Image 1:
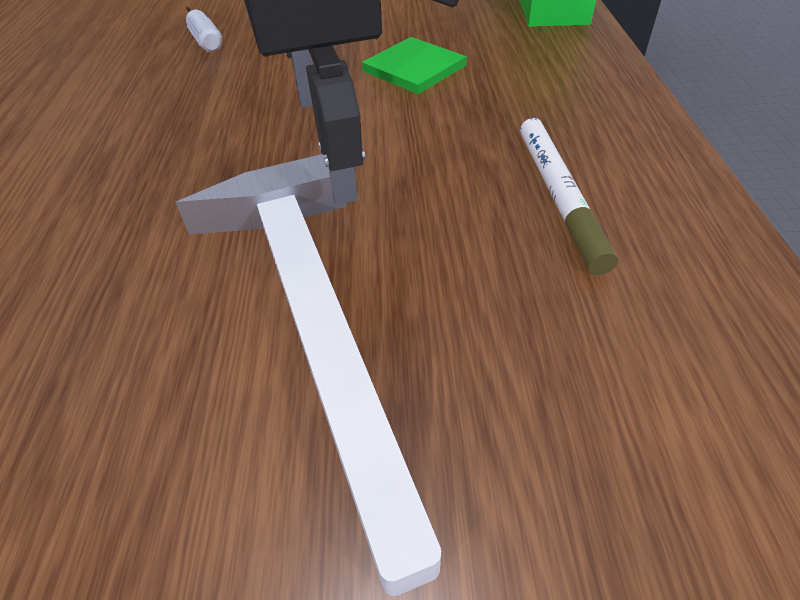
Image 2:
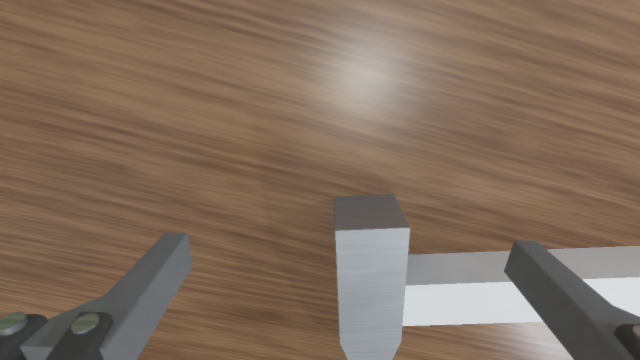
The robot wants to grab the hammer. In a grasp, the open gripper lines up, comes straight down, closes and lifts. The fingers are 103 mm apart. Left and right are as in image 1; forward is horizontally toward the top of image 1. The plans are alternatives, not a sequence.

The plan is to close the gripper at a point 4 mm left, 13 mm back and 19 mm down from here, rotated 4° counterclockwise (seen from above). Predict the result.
It's held firmly, and lifts cleanly.

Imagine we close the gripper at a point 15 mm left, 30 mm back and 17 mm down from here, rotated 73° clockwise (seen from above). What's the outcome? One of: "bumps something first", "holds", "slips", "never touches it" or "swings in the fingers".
holds

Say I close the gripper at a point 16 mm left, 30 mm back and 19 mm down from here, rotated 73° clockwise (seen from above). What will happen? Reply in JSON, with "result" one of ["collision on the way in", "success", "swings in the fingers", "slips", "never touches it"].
{"result": "success"}

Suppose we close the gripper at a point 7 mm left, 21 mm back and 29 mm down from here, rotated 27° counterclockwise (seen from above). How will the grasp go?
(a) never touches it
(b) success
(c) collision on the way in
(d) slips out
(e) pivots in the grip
e

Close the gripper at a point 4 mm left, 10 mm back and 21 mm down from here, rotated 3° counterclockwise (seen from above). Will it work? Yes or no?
Yes

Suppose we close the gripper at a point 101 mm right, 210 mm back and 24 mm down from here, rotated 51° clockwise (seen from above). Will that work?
No.

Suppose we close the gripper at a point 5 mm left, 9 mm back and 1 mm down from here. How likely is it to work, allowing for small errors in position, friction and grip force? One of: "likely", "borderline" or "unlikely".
unlikely

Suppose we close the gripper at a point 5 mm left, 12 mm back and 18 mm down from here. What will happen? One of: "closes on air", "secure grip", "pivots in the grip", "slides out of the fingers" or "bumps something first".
secure grip

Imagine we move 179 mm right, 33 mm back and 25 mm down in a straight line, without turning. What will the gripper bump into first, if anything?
The marker

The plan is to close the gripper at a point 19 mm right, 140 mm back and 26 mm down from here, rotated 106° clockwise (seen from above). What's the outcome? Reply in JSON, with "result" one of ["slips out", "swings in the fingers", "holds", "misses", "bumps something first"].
{"result": "swings in the fingers"}
